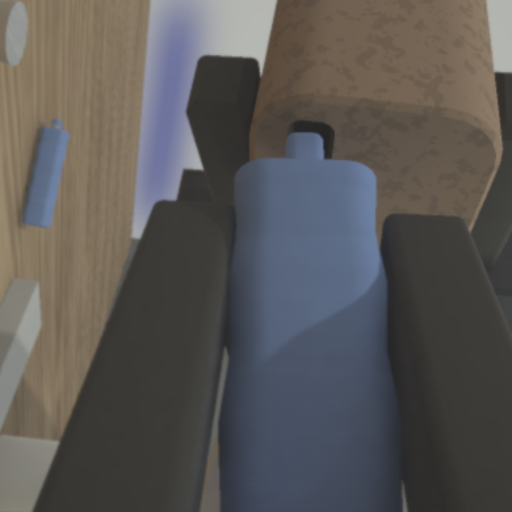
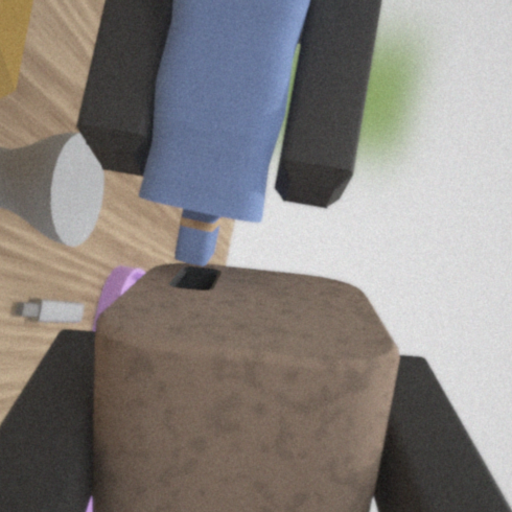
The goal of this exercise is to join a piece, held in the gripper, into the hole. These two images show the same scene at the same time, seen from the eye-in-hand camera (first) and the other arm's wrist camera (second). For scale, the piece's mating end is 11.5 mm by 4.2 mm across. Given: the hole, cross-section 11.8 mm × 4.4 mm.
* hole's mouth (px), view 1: (308, 158)
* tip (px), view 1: (302, 165)
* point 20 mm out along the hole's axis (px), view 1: (290, 301)
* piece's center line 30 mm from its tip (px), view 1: (306, 411)
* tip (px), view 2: (195, 256)
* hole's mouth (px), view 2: (196, 277)
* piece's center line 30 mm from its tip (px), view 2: (242, 10)
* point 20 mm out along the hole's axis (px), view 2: (208, 116)
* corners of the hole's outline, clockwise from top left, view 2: (187, 266), (218, 270), (207, 290), (171, 286)
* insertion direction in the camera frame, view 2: [-0.09, 0.95, 0.29]
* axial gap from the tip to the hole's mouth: 2 mm
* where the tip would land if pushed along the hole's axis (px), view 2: (193, 274)
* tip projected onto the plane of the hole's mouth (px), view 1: (304, 149)
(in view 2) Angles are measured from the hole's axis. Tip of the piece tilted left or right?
Left
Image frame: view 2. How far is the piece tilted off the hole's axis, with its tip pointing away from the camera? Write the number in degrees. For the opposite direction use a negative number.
-1
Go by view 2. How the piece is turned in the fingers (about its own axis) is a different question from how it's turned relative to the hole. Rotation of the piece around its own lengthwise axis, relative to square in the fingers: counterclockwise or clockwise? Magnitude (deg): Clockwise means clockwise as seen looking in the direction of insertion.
0 degrees
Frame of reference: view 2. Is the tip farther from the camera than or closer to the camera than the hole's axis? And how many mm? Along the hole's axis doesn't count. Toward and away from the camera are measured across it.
farther, 2 mm
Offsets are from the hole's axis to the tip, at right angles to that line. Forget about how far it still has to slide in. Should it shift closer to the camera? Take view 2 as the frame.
Yes
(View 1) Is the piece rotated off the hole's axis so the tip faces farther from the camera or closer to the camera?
farther
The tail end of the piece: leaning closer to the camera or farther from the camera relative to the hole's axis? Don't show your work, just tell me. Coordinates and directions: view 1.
closer
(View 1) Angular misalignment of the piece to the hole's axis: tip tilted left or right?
left
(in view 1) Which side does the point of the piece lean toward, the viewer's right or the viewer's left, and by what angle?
The viewer's left, 6°
